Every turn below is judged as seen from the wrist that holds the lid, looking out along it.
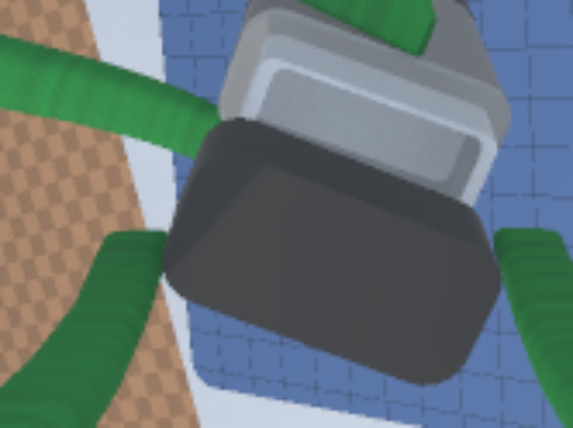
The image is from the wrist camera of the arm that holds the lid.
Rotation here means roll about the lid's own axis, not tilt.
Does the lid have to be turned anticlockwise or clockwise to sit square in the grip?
Anticlockwise
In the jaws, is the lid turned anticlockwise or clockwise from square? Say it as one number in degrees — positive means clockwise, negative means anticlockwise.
23
